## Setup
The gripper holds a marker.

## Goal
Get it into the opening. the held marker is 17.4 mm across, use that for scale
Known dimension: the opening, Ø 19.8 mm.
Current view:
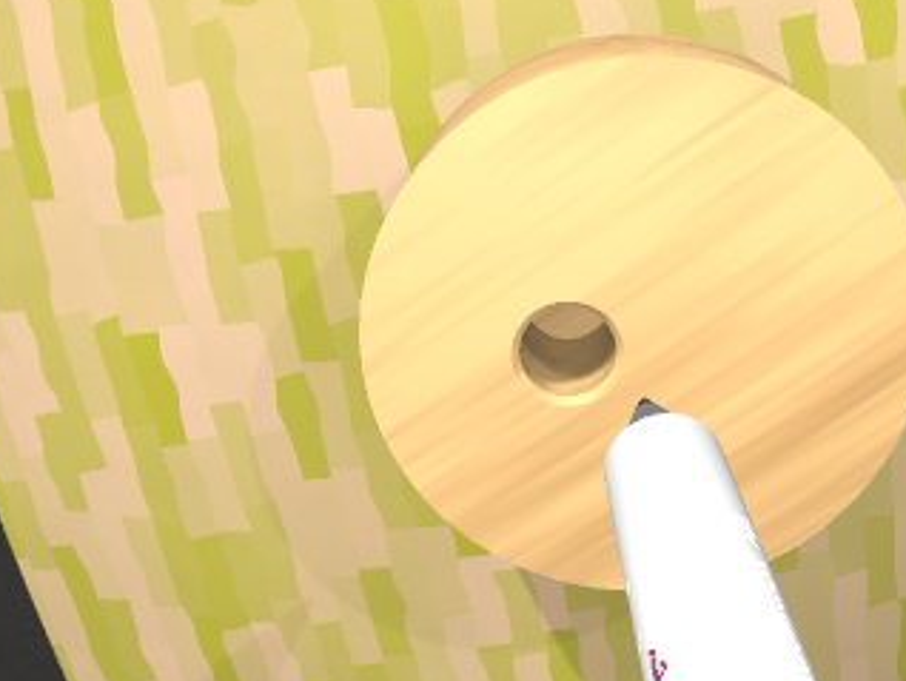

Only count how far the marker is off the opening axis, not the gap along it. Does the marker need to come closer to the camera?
No.
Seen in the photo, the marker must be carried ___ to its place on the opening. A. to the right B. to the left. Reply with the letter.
B
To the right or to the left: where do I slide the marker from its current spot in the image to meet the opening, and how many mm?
To the left, 12.9 mm
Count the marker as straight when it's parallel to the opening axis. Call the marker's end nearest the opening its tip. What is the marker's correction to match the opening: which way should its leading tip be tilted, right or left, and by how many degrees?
Right, 4 degrees
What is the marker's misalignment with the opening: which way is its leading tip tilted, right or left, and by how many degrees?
Left, 4 degrees
